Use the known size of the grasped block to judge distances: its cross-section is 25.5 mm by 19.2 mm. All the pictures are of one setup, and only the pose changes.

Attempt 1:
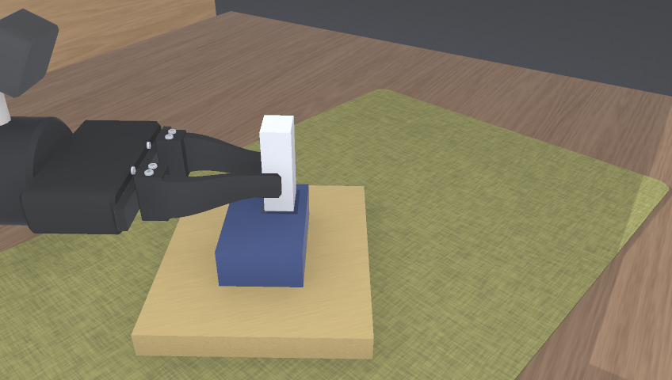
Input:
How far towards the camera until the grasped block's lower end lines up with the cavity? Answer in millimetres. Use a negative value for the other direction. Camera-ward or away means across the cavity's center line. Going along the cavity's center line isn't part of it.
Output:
0.0
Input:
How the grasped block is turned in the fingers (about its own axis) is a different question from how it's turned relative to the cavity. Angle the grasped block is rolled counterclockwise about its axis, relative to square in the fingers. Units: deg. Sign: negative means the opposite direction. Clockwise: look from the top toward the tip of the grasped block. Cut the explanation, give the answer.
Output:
0.0
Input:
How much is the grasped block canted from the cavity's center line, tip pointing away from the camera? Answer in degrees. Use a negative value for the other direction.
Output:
0.0
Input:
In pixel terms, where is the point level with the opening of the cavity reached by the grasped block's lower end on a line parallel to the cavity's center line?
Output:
(280,201)

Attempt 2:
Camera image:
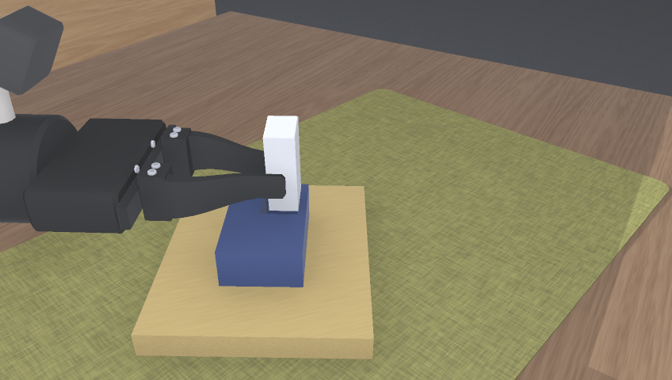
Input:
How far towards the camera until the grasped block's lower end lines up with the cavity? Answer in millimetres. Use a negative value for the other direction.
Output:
-0.6
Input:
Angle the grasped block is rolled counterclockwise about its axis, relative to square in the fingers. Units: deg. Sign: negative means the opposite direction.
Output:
0.0
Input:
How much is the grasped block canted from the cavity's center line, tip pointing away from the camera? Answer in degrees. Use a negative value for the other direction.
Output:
6.6
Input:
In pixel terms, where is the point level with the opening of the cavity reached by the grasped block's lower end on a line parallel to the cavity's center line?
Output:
(285,201)

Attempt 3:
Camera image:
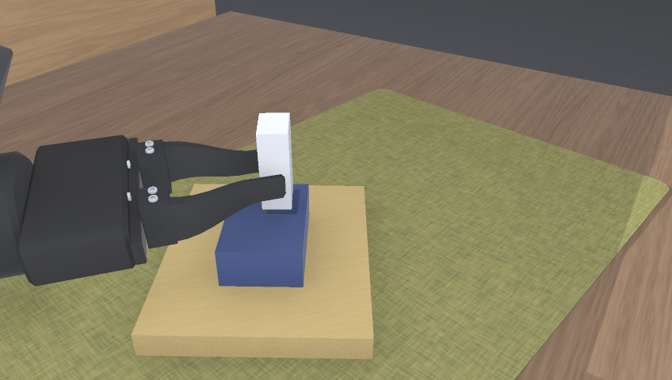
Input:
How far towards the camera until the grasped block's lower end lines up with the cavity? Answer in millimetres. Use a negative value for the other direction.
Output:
-3.2
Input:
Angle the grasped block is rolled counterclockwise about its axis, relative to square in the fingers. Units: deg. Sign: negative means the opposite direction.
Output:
-14.9
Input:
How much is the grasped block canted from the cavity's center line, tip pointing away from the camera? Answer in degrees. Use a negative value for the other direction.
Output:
5.3
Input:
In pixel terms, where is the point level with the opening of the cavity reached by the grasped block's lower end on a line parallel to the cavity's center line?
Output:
(278,203)

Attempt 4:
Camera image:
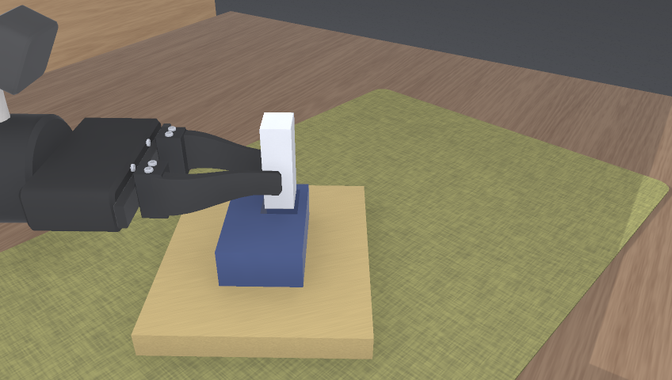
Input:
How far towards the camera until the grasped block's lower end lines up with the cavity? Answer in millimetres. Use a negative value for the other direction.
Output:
-0.2
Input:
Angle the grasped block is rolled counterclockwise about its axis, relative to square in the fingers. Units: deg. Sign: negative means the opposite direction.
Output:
0.0
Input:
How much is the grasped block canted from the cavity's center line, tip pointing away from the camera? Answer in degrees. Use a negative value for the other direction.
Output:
-0.4
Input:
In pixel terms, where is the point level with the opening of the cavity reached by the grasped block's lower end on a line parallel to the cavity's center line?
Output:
(281,201)

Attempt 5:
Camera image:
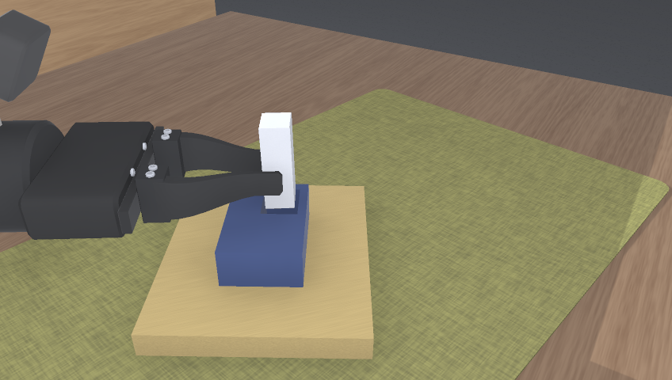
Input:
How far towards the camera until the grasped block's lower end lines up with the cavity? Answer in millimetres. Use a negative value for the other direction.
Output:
1.6
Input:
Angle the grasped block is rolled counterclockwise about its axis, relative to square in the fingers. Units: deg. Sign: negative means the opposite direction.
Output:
-2.0
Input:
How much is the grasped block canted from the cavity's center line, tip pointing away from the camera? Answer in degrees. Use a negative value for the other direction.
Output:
-2.2
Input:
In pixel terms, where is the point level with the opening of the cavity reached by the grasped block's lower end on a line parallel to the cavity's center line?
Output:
(281,199)

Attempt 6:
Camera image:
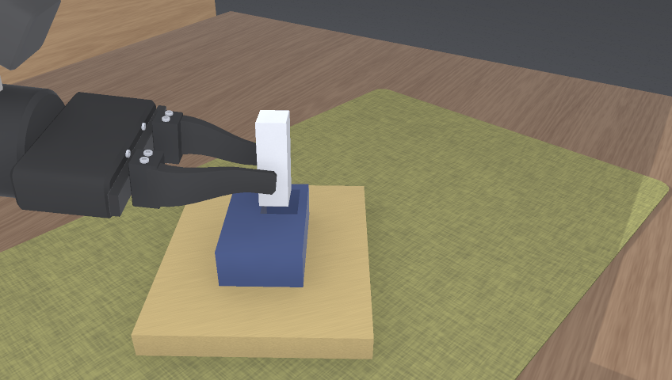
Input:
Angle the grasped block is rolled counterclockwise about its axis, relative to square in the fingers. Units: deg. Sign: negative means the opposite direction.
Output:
0.2
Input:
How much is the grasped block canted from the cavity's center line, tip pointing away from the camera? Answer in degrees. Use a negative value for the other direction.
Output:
-5.6
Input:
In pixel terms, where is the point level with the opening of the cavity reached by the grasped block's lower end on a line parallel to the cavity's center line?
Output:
(275,201)

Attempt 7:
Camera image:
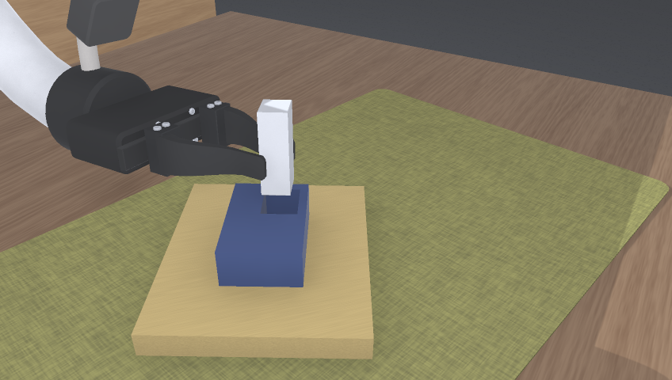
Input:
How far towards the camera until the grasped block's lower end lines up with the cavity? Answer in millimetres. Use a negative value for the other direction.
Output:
6.5
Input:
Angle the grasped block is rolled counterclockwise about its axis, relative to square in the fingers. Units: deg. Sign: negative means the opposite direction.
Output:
28.3
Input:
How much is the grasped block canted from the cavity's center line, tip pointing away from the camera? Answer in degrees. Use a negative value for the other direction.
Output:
-4.7
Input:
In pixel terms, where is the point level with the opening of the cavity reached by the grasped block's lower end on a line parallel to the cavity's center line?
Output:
(278,196)

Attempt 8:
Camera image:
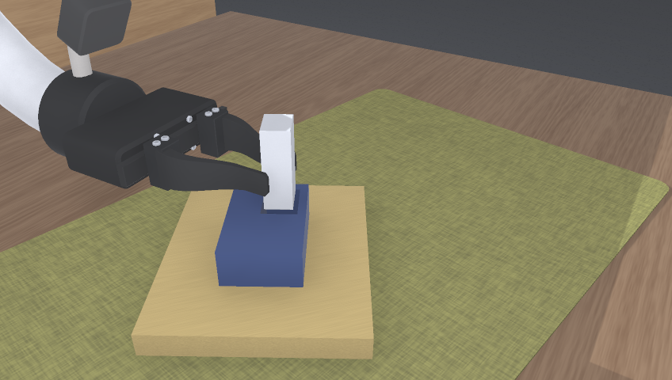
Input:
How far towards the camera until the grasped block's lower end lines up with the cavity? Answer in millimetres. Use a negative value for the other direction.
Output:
2.0
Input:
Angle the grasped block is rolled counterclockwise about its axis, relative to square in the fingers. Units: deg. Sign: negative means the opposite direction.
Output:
28.0
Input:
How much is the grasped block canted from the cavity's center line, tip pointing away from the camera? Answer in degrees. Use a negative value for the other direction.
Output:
0.0
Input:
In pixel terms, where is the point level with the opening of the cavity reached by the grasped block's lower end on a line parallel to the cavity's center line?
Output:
(280,199)
